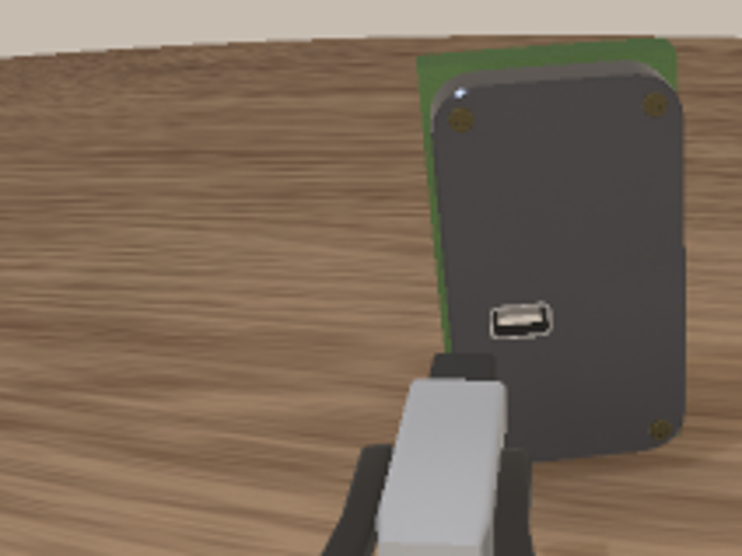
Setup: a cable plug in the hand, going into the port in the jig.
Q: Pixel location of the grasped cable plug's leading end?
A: (464, 367)

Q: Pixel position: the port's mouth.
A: (520, 321)

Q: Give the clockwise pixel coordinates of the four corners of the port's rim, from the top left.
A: (491, 310), (547, 304), (549, 332), (493, 338)

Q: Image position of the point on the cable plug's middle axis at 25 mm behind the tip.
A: (450, 447)

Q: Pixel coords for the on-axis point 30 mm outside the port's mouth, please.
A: (537, 396)

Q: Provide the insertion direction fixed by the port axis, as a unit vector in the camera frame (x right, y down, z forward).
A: [-0.13, -0.42, 0.90]

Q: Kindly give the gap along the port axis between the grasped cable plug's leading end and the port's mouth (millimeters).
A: 30.4

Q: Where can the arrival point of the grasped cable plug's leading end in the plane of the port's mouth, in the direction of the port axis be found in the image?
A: (456, 293)

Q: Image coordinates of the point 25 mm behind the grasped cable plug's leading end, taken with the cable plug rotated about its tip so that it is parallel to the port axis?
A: (473, 446)

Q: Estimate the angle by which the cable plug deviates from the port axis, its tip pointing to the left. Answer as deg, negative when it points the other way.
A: -7

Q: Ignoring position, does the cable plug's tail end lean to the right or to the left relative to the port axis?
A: left

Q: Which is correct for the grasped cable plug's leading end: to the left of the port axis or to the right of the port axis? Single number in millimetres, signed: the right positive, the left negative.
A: -11.0

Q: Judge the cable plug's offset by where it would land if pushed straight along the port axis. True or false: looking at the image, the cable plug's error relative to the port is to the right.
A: False

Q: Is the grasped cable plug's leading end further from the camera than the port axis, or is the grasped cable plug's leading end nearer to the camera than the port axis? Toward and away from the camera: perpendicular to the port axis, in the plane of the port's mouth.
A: nearer

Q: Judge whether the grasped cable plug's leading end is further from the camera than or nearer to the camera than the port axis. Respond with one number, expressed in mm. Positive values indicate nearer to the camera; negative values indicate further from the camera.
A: +7.9
